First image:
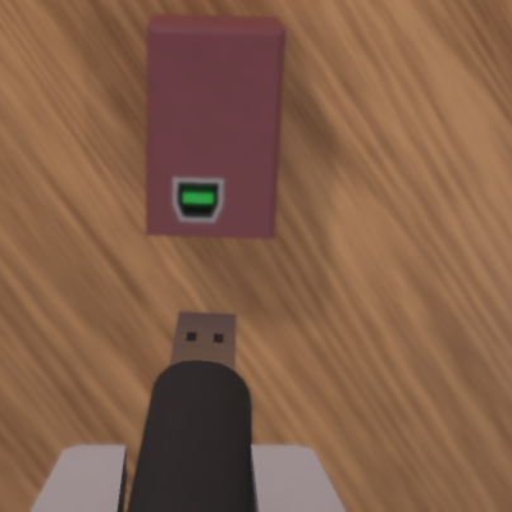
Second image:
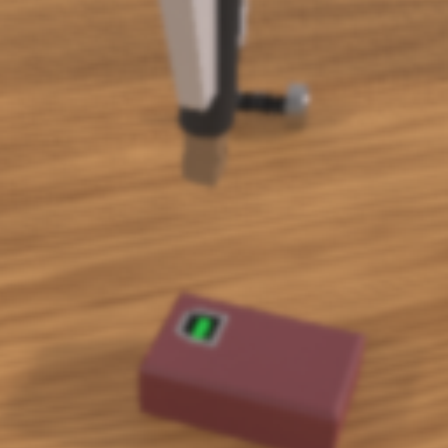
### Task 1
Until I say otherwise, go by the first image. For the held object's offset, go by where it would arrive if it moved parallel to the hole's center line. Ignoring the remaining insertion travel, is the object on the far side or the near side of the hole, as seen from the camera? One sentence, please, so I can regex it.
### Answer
It is on the near side.

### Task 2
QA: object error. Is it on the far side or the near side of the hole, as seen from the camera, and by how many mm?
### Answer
Near side, 1.0 mm

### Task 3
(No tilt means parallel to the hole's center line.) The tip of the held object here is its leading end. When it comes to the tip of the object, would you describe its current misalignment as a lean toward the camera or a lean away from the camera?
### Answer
Away

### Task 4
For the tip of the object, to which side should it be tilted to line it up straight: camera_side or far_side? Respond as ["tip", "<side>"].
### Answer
["tip", "camera_side"]

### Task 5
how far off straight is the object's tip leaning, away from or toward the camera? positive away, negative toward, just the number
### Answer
+1.7°

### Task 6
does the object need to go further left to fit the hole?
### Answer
yes

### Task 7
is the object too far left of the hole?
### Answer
no

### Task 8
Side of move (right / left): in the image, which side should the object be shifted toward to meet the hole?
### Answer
Left

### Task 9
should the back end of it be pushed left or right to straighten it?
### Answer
right

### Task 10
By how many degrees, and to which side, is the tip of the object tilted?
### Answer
3.7° to the right

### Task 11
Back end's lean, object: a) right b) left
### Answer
b
